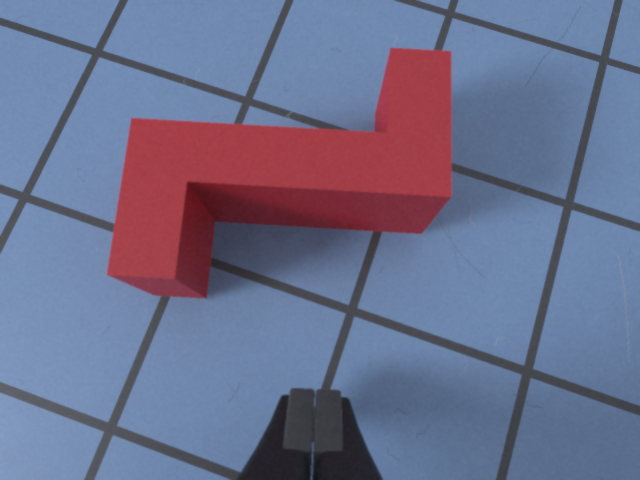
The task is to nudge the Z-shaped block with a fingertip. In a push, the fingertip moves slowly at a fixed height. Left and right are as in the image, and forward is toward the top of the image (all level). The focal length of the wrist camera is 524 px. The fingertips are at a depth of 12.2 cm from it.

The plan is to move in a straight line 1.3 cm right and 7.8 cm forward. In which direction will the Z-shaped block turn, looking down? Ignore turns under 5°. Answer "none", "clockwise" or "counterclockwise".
counterclockwise

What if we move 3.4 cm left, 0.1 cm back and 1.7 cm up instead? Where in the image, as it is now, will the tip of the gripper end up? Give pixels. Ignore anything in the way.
(143, 424)

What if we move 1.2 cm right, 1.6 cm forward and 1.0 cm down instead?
(360, 344)

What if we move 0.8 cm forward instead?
(314, 377)

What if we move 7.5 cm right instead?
(637, 411)
